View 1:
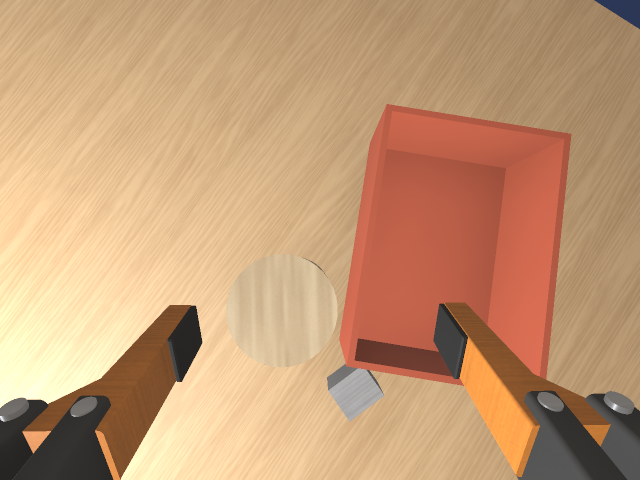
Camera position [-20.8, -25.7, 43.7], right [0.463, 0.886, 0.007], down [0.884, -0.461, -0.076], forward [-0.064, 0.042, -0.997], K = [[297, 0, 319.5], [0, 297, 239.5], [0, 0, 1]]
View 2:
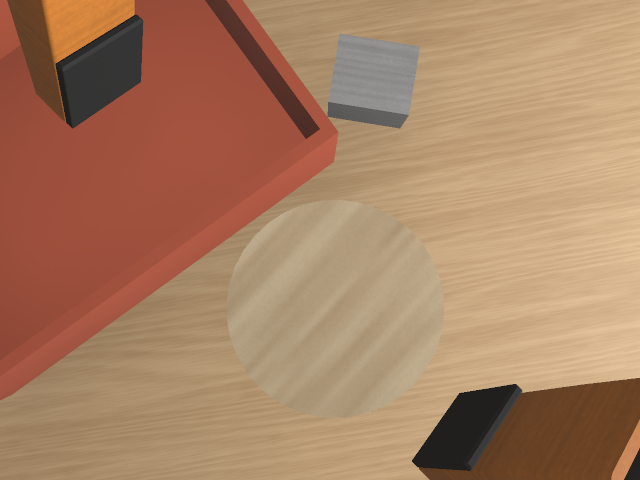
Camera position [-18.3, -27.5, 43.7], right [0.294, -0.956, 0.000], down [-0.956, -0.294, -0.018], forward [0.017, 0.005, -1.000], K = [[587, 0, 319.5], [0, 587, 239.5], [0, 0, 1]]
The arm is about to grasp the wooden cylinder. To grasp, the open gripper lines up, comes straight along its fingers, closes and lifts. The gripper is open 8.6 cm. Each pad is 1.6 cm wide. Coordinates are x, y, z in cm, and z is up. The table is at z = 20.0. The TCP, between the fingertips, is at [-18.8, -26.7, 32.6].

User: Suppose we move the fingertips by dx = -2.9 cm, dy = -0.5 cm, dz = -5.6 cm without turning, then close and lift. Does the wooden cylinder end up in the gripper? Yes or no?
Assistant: Yes

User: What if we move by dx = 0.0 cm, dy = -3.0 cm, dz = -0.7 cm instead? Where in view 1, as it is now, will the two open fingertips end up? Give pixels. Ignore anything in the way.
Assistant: [135, 357] and [361, 355]

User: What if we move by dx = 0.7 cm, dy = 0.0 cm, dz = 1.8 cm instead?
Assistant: [186, 357] and [470, 354]

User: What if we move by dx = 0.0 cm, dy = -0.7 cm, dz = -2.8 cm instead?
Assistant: [209, 319] and [397, 317]

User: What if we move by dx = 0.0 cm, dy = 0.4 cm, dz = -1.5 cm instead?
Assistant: [221, 312] and [429, 310]
